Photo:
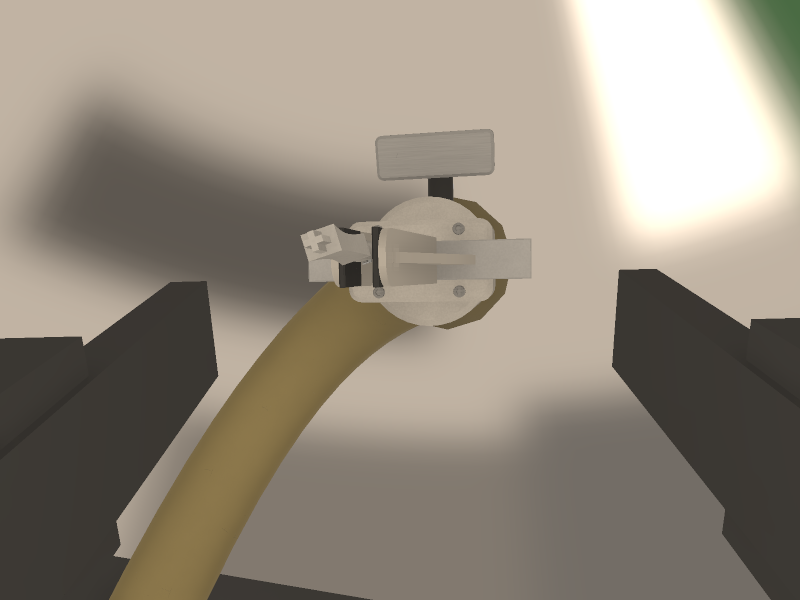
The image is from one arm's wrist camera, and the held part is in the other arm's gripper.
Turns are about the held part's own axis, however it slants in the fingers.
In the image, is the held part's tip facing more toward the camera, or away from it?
Toward

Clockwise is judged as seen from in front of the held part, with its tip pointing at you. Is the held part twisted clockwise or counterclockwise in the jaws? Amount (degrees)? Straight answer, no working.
17° counterclockwise

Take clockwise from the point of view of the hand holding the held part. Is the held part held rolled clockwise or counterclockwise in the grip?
Clockwise

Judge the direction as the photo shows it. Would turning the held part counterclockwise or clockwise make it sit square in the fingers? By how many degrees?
17° clockwise

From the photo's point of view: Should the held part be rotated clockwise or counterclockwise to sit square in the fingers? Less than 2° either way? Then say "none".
Clockwise
